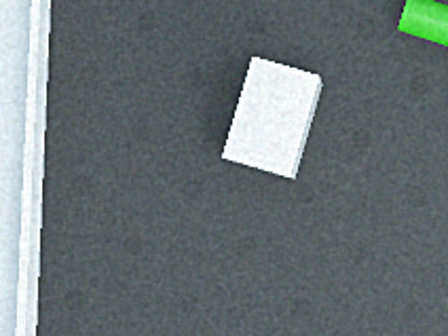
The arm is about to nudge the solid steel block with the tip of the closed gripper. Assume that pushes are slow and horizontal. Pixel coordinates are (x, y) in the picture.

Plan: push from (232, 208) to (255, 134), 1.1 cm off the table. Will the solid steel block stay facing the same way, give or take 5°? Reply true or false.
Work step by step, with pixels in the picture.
In the picture, it goes mostly up.
The center of mass is at (274, 119).
The push's line passes left of the center of mass.
Pushing up, left of the center of mass, turns it clockwise.
Answer: false
